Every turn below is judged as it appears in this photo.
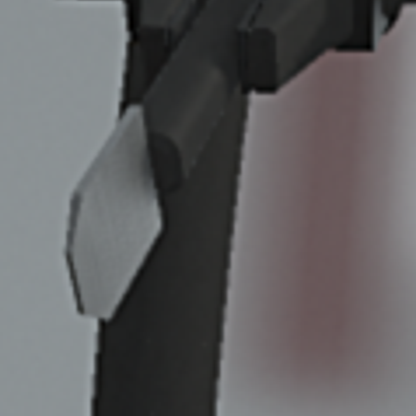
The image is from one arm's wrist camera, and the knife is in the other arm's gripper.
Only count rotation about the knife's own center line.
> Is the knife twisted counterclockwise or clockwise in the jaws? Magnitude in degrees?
Counterclockwise, 1.9°
